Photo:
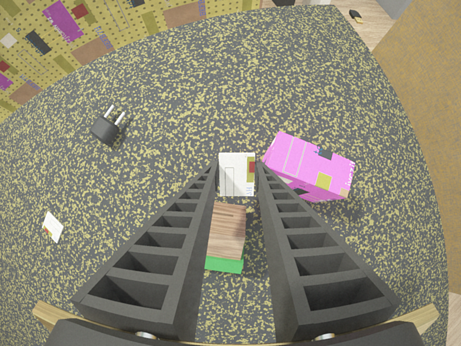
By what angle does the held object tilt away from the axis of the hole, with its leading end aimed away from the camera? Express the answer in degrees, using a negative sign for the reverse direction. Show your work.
Leading end at (236, 195)
30 mm back along its center line: (236, 156)
If it were straight, that would be at (242, 156)
The difference has a component of 0.2 px further from the camera
At about 0.5 px/mm, that's 0.2 / 0.5 = 0.4 mm
Its back end leans asin(0.4 / 30) = 1° that way, so its leading end points nearer to the camera
So: -1

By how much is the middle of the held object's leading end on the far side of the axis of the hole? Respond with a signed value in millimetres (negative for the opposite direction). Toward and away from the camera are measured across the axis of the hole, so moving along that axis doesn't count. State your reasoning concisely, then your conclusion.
Leading end at (236, 195), hole at (217, 213)
Gap along the axis ≈ 22.1 mm
Pushed straight in, it lands at (232, 219)
Its miss has a component of 4.3 px nearer to the camera
Scale that way ≈ 0.74 px/mm
Offset = 4.3 / 0.74 = 5.8 mm
So: -5.8

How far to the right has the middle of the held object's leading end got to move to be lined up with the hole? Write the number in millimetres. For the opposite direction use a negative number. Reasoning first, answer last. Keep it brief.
Leading end at (236, 195), hole at (217, 213)
Gap along the axis ≈ 22.1 mm
Pushed straight in, it lands at (232, 219)
Its miss has a component of 15.6 px to the right
Scale that way ≈ 1.27 px/mm
Offset = 15.6 / 1.27 = 12.3 mm
So: -12.3

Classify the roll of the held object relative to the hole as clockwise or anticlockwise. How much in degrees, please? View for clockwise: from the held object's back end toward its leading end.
Anticlockwise, 3°

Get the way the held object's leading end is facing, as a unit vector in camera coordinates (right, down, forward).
[0.00, 0.92, 0.39]

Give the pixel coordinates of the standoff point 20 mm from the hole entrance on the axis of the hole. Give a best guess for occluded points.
(220, 191)
